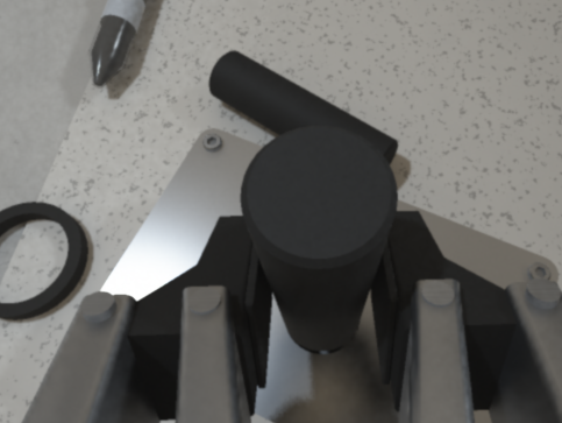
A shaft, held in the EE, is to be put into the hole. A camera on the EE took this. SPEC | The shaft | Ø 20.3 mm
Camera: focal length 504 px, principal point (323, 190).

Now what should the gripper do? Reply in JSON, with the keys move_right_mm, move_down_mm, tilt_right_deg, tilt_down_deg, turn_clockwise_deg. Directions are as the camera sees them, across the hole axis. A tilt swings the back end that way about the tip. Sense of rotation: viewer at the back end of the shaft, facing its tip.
{"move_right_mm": 0.1, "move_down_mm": 0.0, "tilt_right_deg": 0, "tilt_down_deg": 0, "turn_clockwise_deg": 0}
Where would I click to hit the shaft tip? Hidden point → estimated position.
(321, 311)
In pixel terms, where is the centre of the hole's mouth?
(322, 314)
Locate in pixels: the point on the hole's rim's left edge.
(284, 314)
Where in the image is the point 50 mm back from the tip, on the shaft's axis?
(320, 251)
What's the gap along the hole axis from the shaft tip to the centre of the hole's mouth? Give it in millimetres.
Can't tell exactly from nearly end-on: roughly 2 to 17 mm. A look from the side would settle it.
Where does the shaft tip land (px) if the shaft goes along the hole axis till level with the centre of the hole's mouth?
(321, 314)
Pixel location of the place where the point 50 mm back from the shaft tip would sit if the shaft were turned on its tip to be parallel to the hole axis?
(319, 251)
